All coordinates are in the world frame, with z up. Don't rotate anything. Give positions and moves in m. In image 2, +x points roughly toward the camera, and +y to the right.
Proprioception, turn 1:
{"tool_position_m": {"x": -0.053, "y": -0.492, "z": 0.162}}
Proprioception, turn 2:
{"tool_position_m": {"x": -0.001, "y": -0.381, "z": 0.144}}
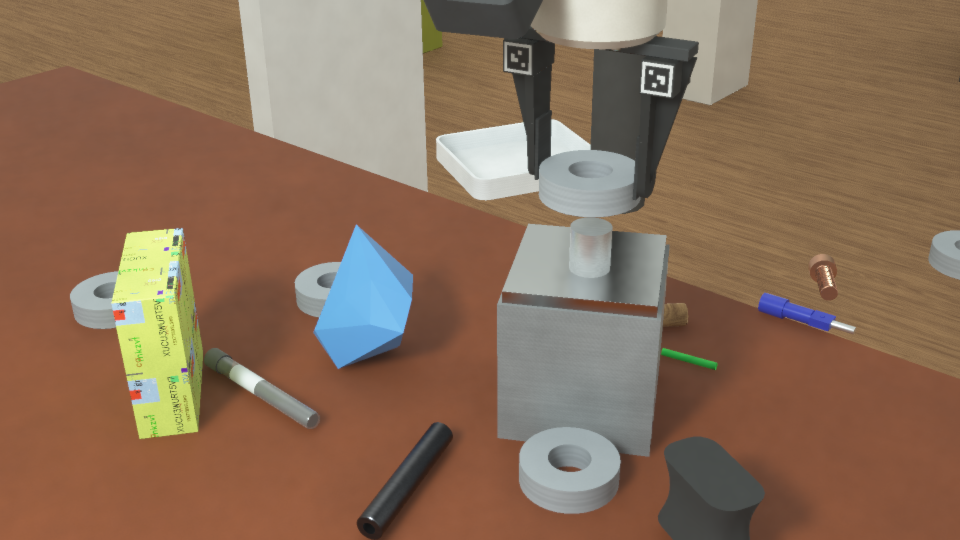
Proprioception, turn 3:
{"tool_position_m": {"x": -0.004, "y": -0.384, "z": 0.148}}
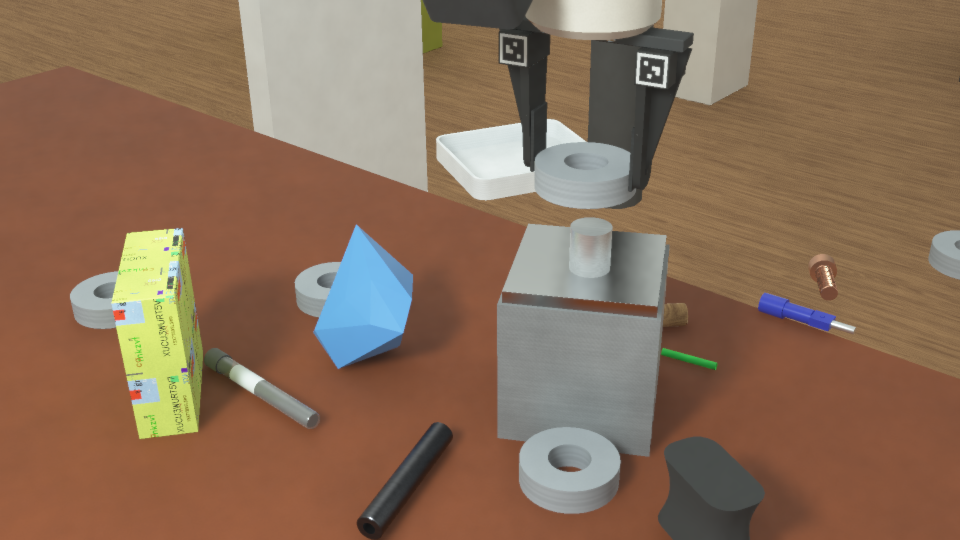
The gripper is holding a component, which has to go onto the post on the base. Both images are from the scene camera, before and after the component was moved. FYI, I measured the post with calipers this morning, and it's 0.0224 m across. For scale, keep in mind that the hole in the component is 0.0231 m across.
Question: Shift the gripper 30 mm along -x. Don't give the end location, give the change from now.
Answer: {"x": -0.030, "y": 0.000, "z": 0.000}
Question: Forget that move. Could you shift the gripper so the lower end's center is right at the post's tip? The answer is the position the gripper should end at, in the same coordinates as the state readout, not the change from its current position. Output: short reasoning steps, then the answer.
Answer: Now at {"x": -0.004, "y": -0.384, "z": 0.148}
Move by {"x": 0.003, "y": 0.004, "z": -0.021}
x: -0.004 + 0.003 = -0.001
y: -0.384 + 0.004 = -0.380
z: 0.148 - 0.021 = 0.127
Answer: {"x": -0.001, "y": -0.380, "z": 0.127}
